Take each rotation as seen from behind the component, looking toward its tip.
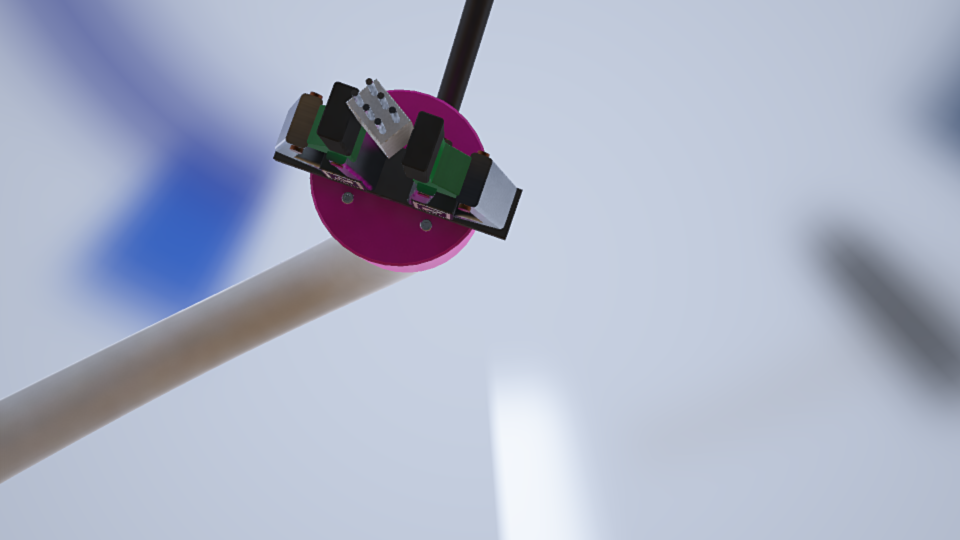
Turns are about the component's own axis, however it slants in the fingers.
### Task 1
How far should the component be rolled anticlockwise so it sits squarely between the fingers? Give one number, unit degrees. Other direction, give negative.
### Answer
-32
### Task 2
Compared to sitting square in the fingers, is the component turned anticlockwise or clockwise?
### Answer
Anticlockwise
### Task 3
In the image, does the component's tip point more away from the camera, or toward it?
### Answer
Toward
